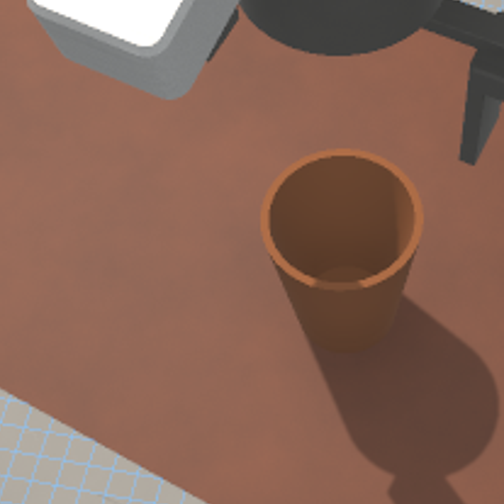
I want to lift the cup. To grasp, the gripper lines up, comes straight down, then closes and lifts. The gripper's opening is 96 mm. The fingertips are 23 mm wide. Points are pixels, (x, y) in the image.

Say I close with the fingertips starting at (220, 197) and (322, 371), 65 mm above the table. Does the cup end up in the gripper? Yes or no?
No
